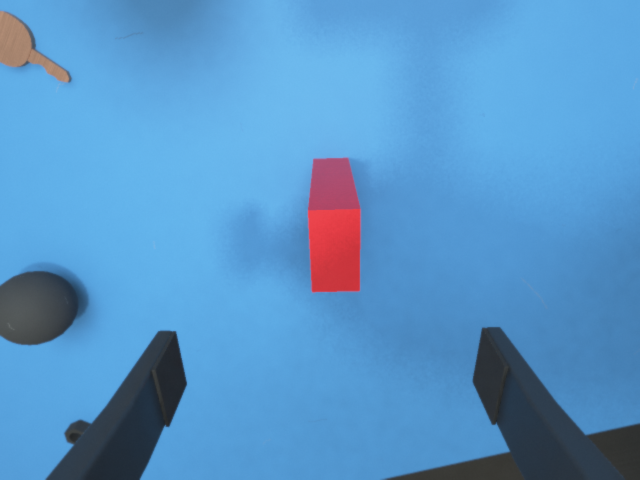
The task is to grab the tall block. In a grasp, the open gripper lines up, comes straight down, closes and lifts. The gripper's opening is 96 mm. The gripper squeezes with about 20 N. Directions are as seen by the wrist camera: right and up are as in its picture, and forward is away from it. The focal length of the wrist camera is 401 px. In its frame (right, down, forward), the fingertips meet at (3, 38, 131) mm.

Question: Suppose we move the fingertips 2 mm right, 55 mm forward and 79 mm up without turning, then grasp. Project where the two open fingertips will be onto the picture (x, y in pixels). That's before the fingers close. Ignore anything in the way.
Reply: (227, 152) and (435, 148)

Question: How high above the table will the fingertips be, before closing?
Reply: 65 mm

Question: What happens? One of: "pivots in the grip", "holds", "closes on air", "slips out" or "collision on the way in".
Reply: closes on air

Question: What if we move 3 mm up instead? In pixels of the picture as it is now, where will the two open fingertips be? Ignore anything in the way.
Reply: (182, 348) and (476, 345)

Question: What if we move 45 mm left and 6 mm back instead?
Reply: (32, 363) and (338, 360)
